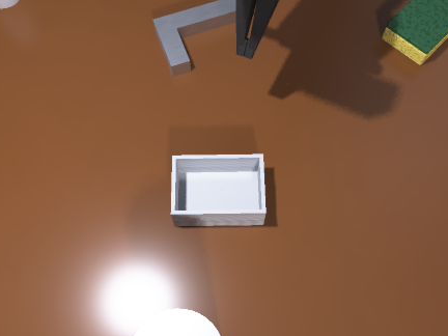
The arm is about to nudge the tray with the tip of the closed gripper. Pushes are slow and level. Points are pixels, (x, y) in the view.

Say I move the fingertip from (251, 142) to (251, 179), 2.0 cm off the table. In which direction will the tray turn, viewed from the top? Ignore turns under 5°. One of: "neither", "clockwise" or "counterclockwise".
clockwise
